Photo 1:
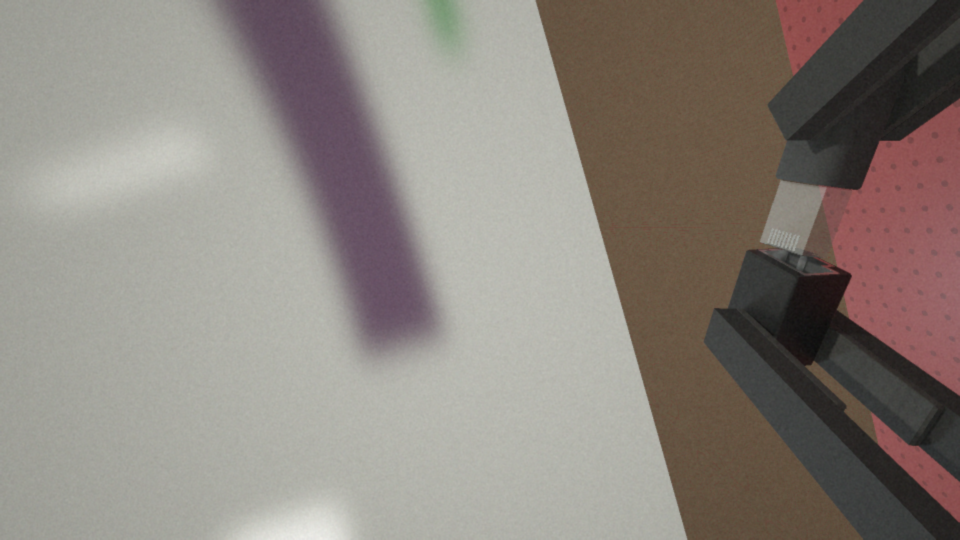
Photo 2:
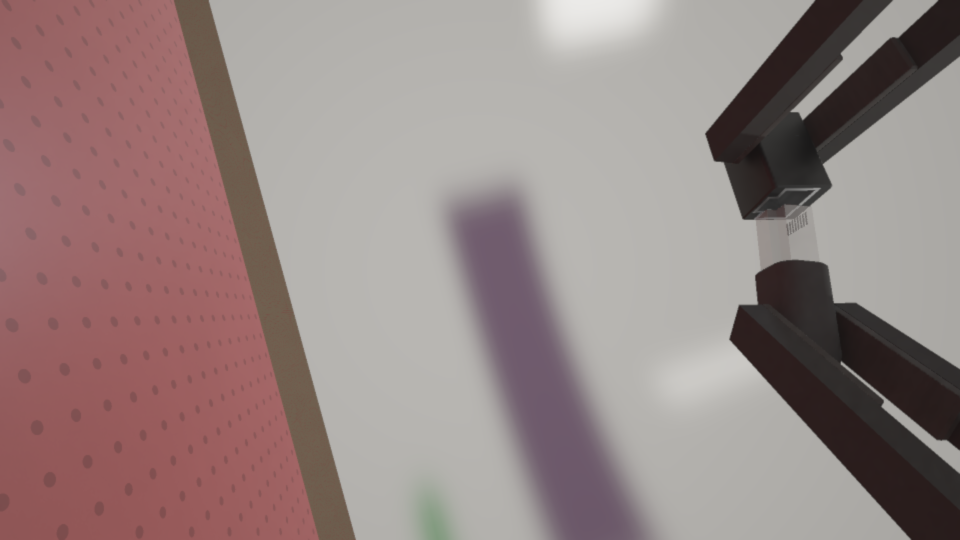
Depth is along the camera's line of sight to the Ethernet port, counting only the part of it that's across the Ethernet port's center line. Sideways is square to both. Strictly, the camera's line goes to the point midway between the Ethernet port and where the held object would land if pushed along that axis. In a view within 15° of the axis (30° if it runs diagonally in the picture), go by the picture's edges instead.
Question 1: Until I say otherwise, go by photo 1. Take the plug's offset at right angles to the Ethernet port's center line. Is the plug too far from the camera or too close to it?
Too far from the camera, by 1 mm.

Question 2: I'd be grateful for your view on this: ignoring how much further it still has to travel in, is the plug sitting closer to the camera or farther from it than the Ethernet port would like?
farther

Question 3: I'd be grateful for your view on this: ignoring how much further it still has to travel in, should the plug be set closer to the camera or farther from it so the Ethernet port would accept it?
closer

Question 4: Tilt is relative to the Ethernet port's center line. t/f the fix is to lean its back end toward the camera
true

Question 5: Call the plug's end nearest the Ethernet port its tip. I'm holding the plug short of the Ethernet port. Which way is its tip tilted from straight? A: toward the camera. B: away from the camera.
A

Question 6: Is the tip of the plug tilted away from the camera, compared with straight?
No

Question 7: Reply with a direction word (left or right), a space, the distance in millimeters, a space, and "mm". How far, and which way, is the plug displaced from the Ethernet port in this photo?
left 2 mm
